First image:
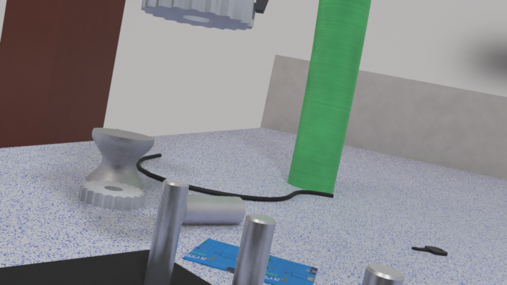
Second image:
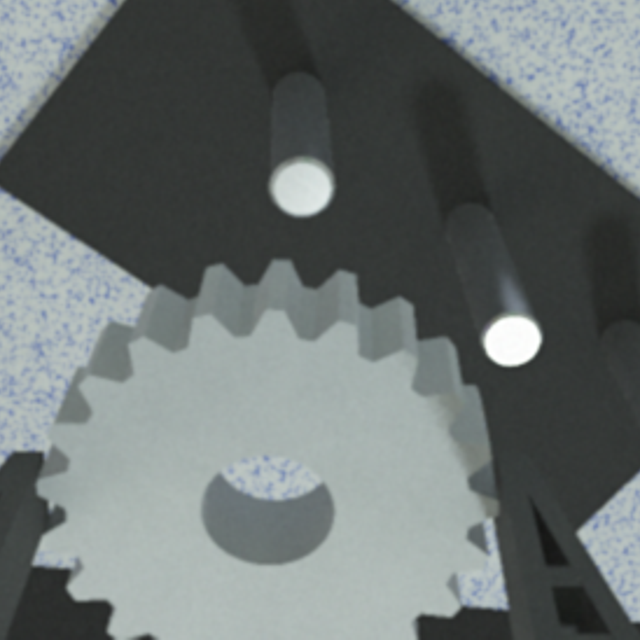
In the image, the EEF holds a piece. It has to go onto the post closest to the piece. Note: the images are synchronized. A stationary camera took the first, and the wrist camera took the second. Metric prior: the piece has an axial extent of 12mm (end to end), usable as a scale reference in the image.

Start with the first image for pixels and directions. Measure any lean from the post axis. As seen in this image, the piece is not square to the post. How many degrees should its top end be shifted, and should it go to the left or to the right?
3 degrees, to the right
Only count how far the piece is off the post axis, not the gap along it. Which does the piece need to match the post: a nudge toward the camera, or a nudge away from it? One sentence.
It needs a nudge toward the camera.
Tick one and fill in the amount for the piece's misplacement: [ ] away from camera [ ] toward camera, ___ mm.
Away from camera, 1 mm
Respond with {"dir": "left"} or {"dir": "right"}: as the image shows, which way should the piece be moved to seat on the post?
{"dir": "right"}
